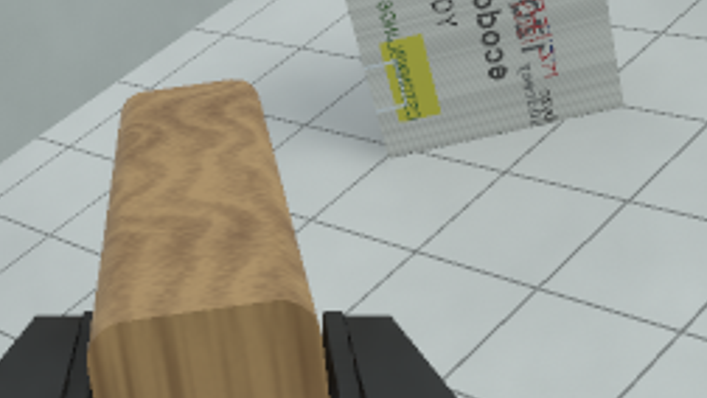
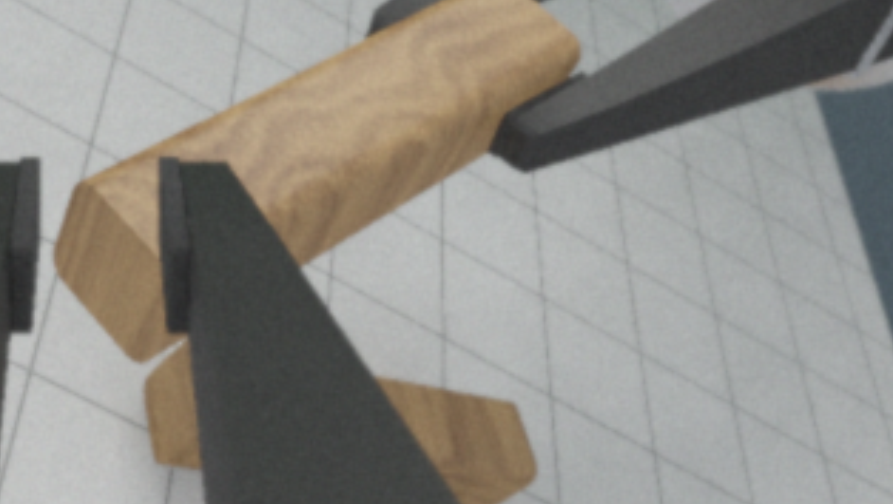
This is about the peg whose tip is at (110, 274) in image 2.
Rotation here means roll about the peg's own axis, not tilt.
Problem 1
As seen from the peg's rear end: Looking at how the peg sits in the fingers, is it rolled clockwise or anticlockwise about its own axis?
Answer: Anticlockwise
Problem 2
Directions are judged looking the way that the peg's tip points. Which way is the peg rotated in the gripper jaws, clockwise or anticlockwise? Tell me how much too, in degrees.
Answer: Anticlockwise, 8°
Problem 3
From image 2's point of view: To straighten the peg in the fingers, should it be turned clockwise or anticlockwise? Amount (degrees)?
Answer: Anticlockwise, 8°
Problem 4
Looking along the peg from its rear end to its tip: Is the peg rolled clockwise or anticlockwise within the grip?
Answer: Anticlockwise
